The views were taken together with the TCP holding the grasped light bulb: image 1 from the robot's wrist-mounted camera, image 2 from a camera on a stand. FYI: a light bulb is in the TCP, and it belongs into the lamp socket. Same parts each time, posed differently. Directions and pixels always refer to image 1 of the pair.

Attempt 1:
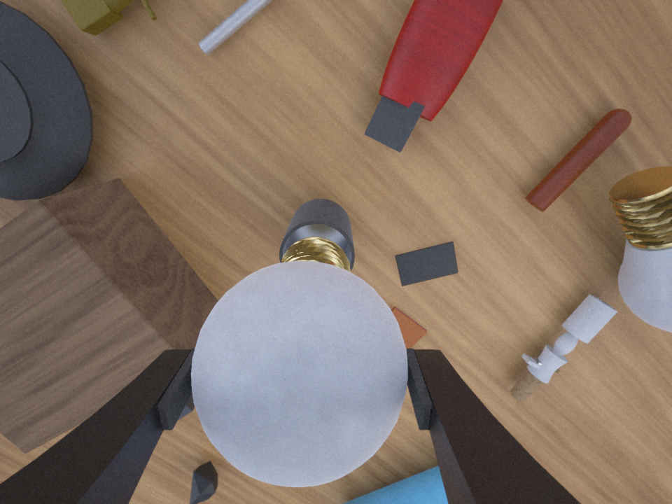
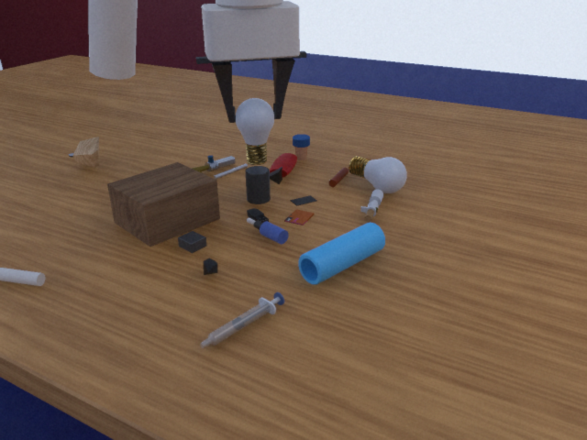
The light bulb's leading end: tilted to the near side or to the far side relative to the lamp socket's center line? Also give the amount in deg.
0°

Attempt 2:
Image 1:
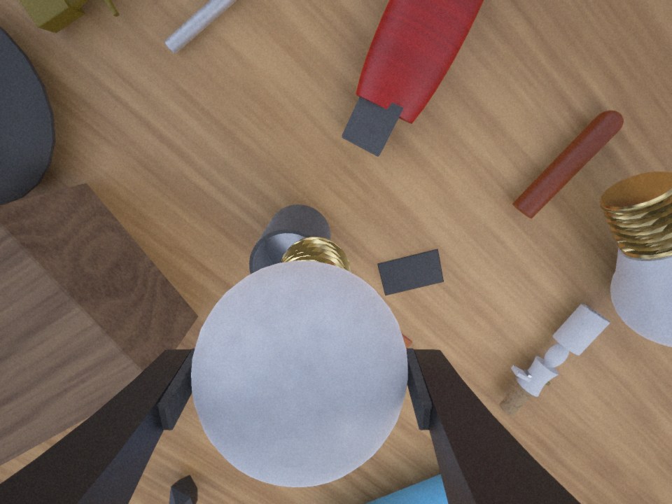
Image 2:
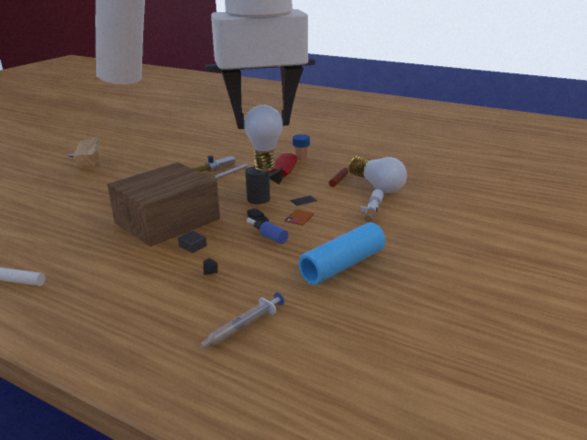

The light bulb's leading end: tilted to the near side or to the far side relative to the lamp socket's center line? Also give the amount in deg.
0°

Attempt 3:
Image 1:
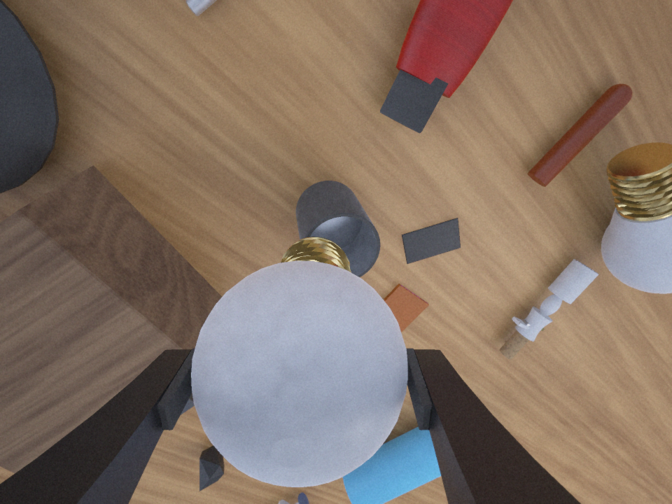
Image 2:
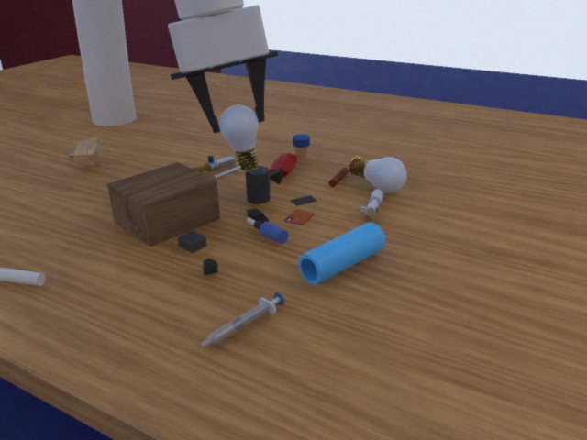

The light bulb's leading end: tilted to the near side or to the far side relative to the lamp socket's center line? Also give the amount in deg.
10° to the far side
